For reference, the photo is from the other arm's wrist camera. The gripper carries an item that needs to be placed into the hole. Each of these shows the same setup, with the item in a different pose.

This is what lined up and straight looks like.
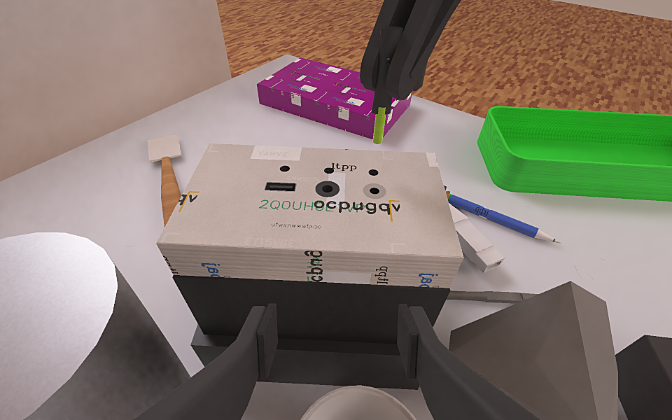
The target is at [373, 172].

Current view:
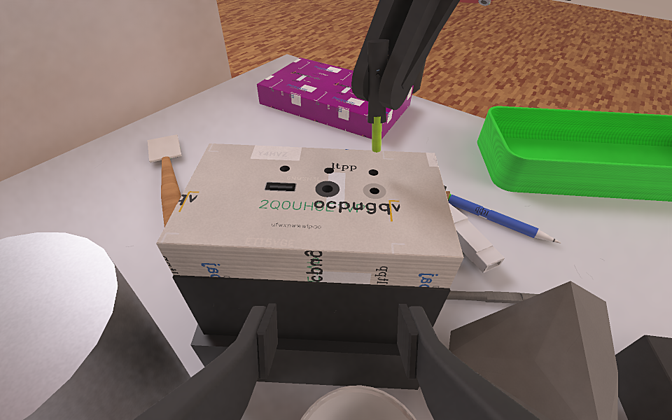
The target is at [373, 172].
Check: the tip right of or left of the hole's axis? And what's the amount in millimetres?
0.1 mm right
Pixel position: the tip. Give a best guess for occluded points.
[376, 149]
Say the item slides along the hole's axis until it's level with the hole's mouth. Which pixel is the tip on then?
[373, 172]
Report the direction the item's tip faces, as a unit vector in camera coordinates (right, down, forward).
[0.07, 0.72, 0.69]
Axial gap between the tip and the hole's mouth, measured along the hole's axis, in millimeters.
12.1 mm

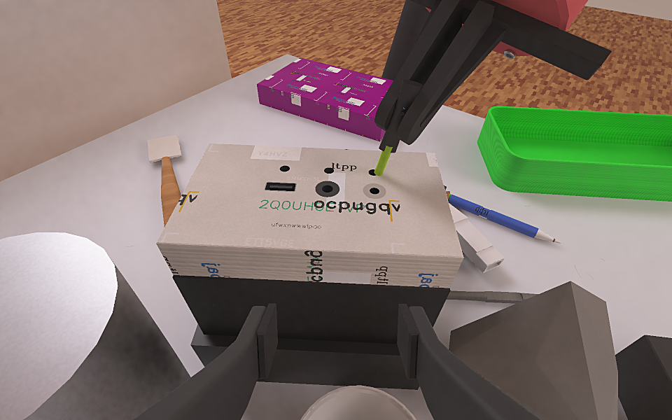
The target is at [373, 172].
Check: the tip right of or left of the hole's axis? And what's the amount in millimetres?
2.2 mm right
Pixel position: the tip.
[378, 173]
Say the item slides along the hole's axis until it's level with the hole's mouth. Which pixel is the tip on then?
[378, 174]
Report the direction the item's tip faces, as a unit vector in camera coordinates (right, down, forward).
[-0.19, 0.65, 0.74]
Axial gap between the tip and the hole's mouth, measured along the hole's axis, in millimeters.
0.5 mm

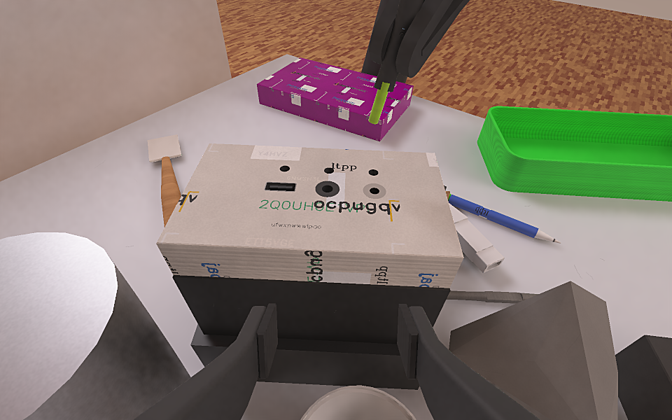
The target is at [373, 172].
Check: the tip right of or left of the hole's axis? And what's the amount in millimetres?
2.6 mm left
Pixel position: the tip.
[373, 121]
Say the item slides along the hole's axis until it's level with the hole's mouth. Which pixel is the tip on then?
[367, 174]
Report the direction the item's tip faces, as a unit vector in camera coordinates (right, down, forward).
[-0.21, 0.72, 0.66]
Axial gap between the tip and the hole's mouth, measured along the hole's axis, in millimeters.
26.4 mm

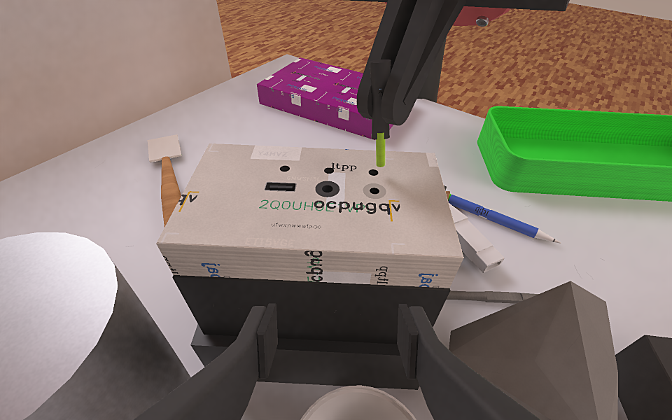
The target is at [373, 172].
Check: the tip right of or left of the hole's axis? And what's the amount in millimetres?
2.7 mm right
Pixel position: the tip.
[380, 164]
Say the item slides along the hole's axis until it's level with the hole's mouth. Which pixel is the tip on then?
[379, 175]
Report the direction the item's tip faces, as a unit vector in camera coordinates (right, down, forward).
[0.09, 0.74, 0.67]
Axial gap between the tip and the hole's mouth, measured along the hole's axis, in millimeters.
5.9 mm

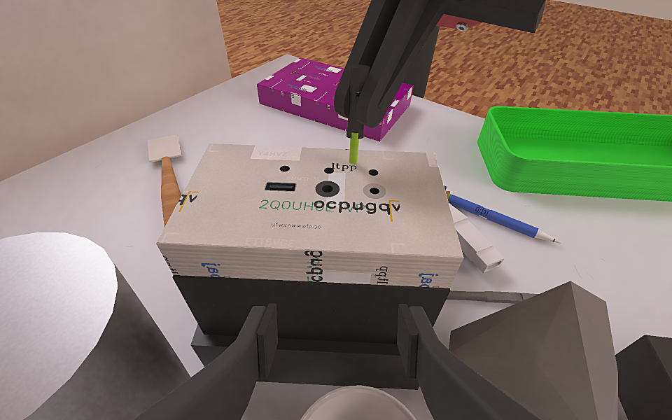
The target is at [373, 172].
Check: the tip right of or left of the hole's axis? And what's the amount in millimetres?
9.6 mm left
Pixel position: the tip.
[353, 161]
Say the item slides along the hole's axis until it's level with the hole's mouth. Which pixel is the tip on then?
[352, 164]
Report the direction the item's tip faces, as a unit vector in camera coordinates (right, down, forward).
[-0.02, 0.70, 0.72]
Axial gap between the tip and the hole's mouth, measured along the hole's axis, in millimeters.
1.4 mm

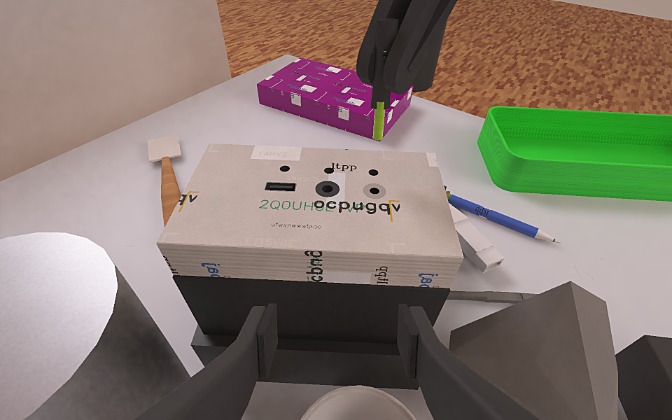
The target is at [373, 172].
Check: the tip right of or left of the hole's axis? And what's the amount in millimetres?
0.1 mm left
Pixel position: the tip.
[377, 137]
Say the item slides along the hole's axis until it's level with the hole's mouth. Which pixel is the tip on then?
[373, 173]
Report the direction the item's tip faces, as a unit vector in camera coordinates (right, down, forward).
[0.02, 0.72, 0.70]
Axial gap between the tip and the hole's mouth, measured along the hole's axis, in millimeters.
18.8 mm

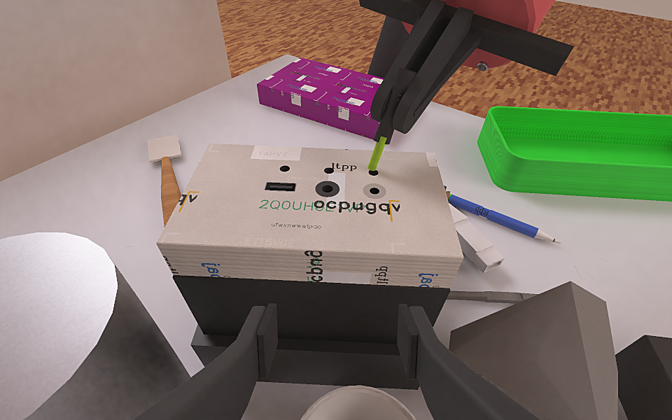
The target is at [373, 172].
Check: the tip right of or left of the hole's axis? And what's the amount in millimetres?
1.1 mm left
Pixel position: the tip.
[371, 168]
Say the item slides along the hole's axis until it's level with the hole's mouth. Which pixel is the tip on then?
[371, 169]
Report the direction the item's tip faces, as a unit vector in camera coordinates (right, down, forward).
[-0.26, 0.79, 0.55]
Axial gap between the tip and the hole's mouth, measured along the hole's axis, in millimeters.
0.7 mm
